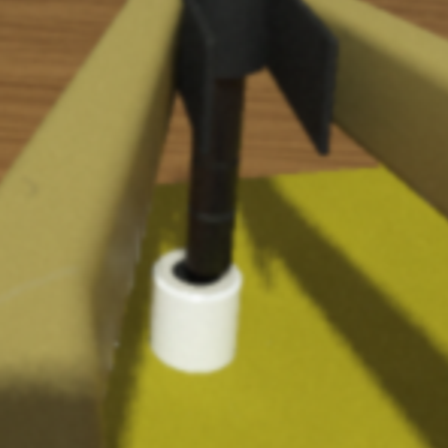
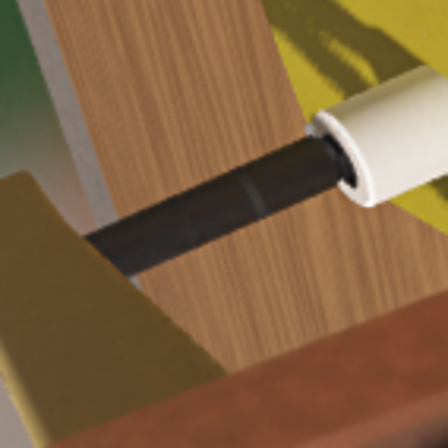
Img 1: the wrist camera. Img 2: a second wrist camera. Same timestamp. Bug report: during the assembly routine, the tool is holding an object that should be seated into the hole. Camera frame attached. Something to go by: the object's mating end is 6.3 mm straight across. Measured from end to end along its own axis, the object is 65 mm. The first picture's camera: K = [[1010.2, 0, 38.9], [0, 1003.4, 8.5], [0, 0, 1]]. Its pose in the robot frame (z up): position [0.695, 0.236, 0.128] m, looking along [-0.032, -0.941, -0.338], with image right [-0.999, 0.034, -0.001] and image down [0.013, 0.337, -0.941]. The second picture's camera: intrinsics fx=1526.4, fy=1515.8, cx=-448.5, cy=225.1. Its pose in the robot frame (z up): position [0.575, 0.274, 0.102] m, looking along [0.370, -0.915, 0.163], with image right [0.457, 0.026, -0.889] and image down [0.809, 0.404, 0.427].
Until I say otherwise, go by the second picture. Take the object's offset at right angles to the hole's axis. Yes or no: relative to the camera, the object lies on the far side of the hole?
No
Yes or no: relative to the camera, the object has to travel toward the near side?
No
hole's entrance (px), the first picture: (197, 271)
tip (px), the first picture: (208, 267)
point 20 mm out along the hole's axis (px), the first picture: (205, 138)
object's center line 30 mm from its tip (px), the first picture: (221, 60)
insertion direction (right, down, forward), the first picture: [0.00, 0.94, 0.34]
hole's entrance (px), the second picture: (340, 160)
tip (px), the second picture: (330, 157)
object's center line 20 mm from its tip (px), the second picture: (154, 235)
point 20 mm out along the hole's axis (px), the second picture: (164, 238)
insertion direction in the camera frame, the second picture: [0.89, -0.43, -0.16]
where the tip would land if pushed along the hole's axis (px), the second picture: (340, 152)
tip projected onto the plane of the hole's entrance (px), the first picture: (207, 274)
